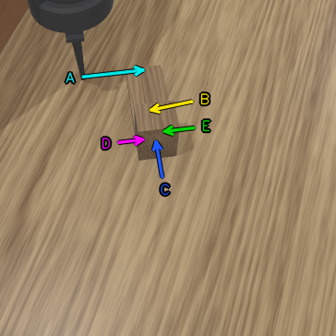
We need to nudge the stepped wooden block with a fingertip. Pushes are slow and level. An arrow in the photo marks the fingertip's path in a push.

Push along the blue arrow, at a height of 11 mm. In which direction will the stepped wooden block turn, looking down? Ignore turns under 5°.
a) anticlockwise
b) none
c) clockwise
b
